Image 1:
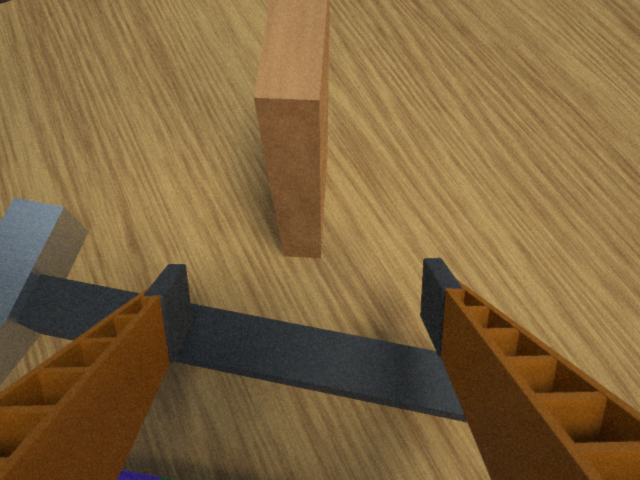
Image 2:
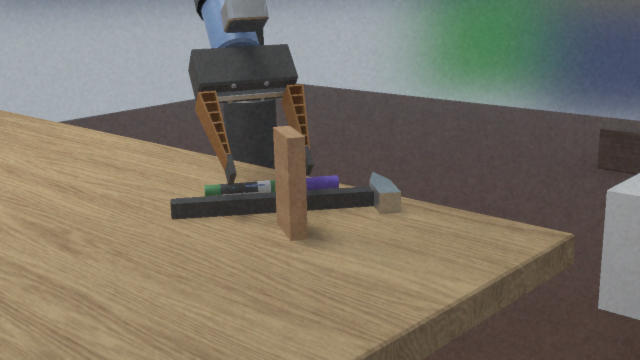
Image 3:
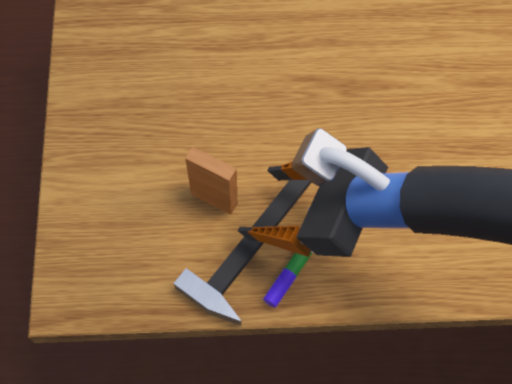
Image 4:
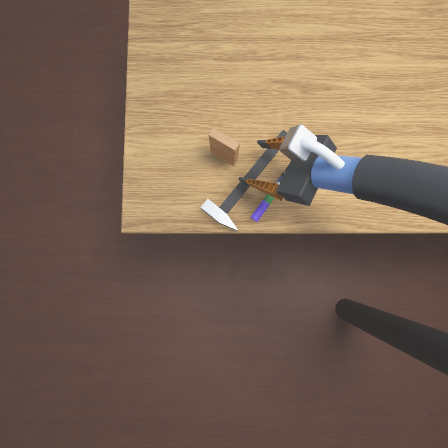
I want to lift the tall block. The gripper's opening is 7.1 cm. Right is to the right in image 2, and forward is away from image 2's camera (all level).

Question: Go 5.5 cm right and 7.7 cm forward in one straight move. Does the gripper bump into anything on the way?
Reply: No.
